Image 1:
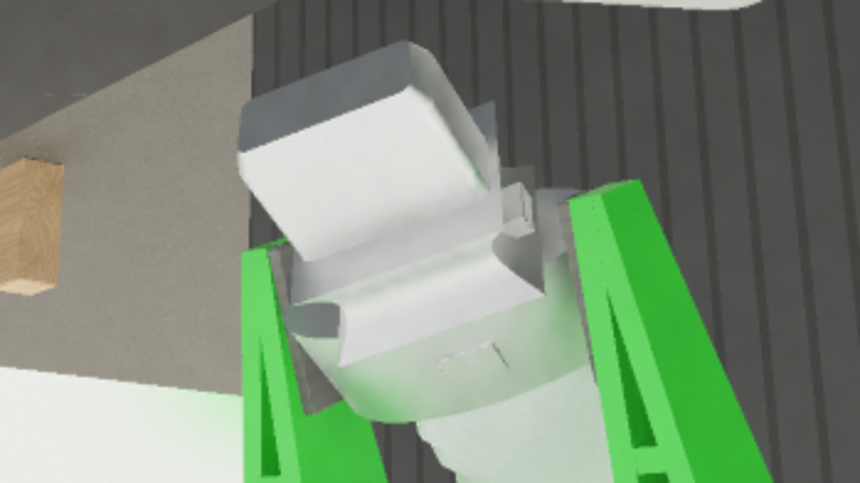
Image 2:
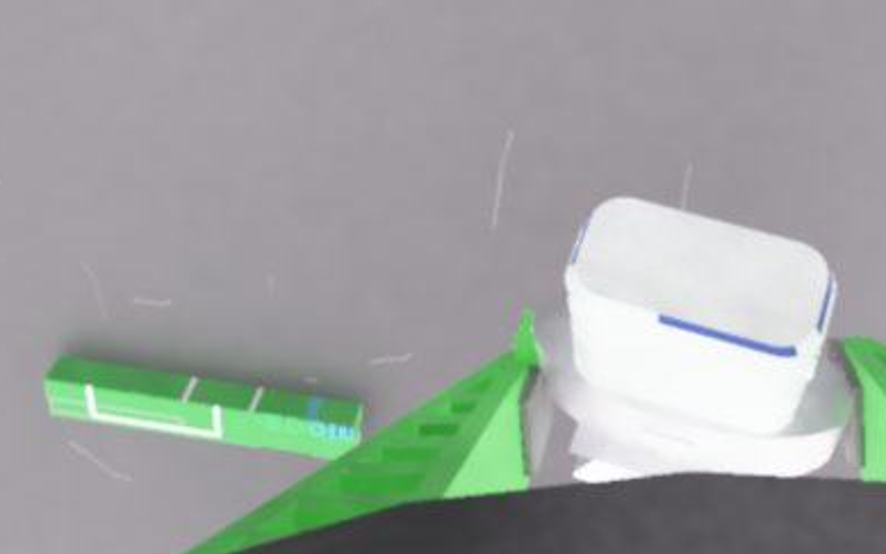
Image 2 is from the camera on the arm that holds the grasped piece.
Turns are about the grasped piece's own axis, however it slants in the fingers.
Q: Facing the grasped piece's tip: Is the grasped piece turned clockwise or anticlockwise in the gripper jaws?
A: anticlockwise
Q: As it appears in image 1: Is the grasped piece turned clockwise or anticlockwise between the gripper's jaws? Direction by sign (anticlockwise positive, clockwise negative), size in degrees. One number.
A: 18.2
